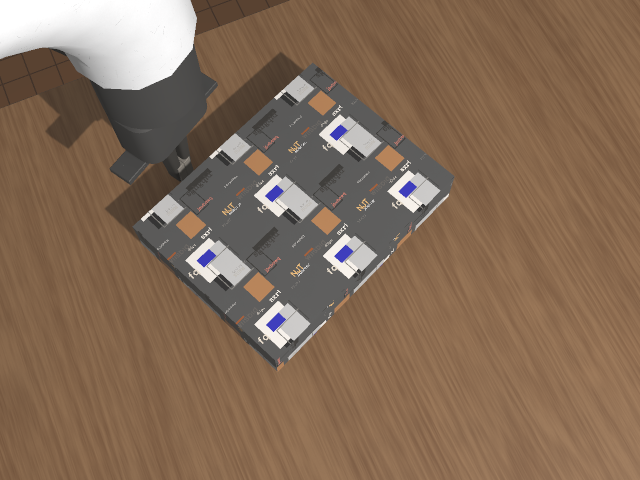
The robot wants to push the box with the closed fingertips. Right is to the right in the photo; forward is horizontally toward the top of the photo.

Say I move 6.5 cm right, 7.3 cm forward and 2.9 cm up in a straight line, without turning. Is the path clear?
Yes
